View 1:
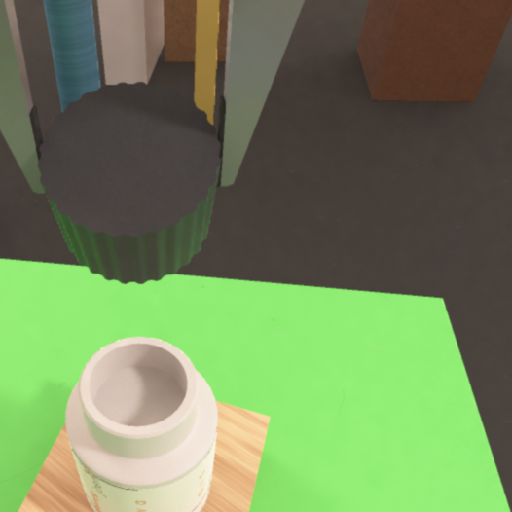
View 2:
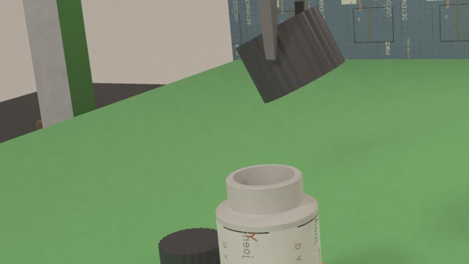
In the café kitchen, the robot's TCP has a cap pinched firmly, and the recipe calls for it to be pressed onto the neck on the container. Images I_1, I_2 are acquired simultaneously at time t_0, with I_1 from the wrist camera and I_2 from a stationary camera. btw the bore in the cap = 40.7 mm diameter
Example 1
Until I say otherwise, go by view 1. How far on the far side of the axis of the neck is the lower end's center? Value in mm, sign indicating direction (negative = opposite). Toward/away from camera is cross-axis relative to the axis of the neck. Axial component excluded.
25.7
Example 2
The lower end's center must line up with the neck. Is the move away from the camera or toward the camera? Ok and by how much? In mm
Toward, 25.7 mm
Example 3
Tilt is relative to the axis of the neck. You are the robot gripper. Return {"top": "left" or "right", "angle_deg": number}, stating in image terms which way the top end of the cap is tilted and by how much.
{"top": "left", "angle_deg": 1.6}
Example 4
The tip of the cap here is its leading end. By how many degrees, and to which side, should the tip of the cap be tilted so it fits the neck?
1.6° to the left
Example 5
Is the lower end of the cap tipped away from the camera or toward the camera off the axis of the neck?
Away
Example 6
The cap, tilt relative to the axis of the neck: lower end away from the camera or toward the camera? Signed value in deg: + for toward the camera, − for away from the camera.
-24.5
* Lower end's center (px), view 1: (135,215)
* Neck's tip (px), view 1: (137,382)
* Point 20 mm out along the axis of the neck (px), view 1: (134,344)
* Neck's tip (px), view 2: (263,175)
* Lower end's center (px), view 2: (304,82)
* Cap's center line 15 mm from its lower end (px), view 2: (290,55)
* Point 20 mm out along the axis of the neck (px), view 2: (260,138)
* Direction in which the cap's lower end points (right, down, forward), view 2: [0.47, 0.88, 0.08]
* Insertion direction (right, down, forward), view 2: [0.09, 0.96, 0.25]
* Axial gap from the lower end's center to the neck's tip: 49.7 mm
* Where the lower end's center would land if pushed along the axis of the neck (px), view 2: (310,177)
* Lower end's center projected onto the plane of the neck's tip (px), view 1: (143,323)
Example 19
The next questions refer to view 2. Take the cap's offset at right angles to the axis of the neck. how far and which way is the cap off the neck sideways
24.2 mm right
